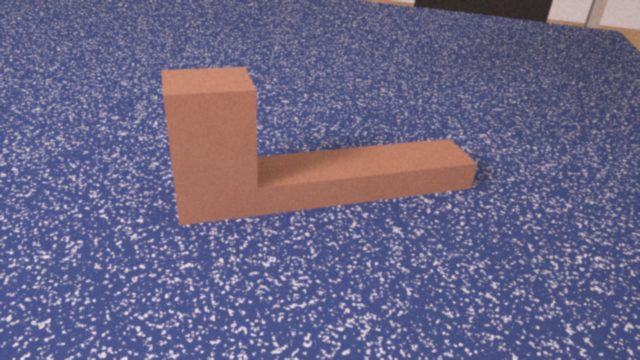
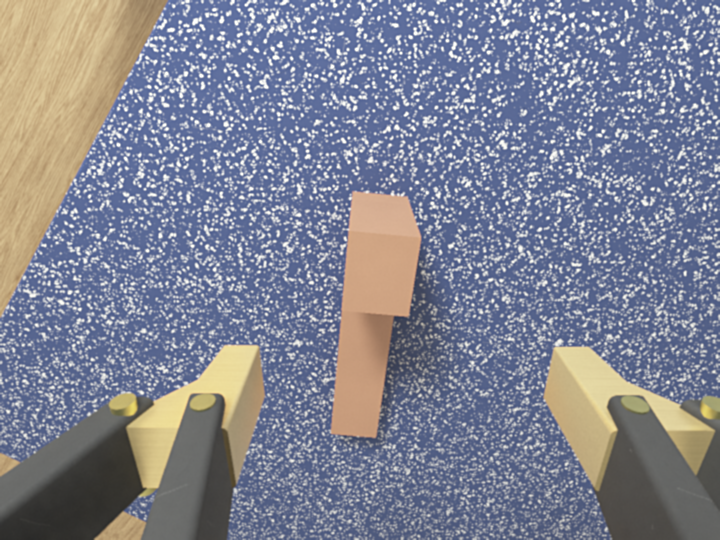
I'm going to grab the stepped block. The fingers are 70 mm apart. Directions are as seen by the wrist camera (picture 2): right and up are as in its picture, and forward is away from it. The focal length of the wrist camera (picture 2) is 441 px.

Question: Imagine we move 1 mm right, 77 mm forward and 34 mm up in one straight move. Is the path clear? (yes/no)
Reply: yes

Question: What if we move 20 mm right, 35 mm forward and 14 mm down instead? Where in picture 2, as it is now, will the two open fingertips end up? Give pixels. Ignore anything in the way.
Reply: (347, 390) and (564, 391)

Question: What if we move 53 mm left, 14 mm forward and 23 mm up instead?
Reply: (79, 278) and (332, 279)

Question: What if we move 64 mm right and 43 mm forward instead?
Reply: (475, 343) and (680, 343)

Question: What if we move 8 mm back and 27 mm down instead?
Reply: (254, 500) and (562, 502)
